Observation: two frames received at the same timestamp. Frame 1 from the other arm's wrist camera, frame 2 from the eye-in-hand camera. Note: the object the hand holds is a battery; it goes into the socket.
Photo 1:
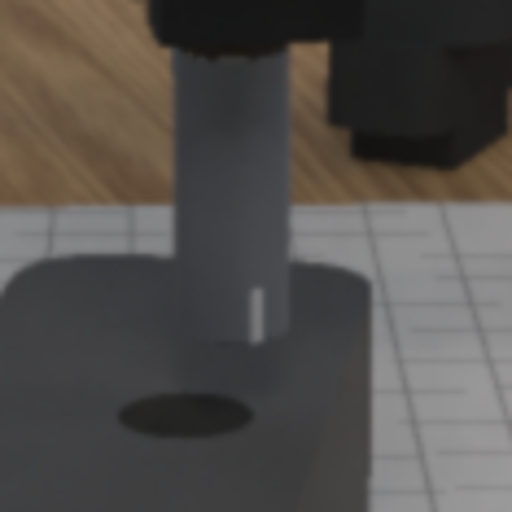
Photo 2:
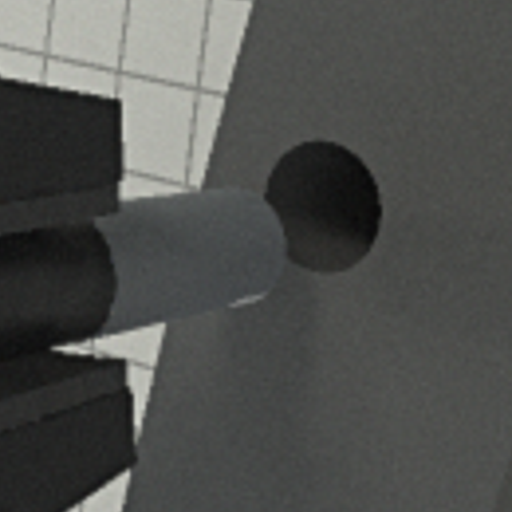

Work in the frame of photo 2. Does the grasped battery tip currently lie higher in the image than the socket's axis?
no

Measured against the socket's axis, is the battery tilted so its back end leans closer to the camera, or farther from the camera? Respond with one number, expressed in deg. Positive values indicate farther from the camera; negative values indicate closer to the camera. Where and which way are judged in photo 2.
-0.5

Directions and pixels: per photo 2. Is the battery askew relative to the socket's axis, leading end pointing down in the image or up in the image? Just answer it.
down

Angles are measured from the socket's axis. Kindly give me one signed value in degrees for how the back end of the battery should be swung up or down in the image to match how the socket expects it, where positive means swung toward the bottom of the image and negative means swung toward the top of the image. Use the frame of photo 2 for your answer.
+1.9°

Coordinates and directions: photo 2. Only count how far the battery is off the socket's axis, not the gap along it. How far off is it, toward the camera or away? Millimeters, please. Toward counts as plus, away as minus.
-6 mm

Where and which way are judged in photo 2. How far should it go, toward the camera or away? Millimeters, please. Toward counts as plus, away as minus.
+6 mm

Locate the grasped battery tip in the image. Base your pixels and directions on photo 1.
(232, 328)

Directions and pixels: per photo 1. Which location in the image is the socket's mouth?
(185, 415)

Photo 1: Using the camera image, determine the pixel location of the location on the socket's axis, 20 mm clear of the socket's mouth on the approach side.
(181, 203)

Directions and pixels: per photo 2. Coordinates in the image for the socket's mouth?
(321, 207)

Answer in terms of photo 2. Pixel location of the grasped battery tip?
(238, 245)

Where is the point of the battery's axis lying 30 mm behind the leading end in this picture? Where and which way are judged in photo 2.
(33, 280)

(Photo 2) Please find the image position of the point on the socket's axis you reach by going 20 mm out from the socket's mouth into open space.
(207, 233)

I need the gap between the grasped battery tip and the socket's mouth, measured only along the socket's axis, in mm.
7 mm

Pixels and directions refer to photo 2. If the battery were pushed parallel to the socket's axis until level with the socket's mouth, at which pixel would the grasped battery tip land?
(276, 235)

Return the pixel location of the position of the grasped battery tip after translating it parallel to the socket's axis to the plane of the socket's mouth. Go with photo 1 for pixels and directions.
(232, 401)
